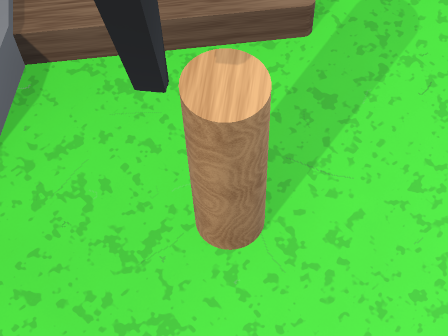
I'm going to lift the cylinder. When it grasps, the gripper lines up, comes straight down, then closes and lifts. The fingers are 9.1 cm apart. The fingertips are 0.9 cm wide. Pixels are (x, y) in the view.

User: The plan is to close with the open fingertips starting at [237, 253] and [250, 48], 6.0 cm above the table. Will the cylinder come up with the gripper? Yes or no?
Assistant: Yes
